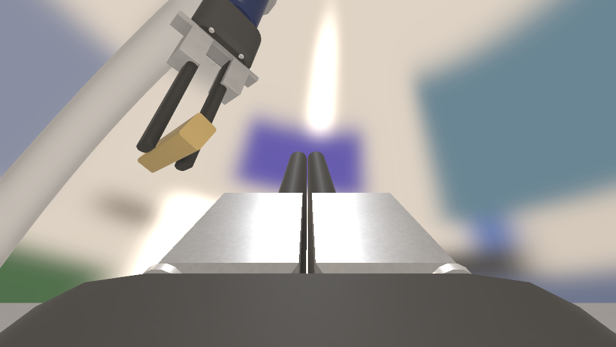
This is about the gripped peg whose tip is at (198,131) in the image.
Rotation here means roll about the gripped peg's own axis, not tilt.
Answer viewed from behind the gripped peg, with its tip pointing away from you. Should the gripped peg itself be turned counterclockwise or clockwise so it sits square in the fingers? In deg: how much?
clockwise, 15 deg
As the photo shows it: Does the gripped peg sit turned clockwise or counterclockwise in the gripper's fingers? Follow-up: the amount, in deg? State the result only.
clockwise, 15 deg
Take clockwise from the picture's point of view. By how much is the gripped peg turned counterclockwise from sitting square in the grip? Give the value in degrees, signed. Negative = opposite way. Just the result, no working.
-15
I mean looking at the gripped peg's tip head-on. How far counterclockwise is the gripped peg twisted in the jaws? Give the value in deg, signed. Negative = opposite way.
-15
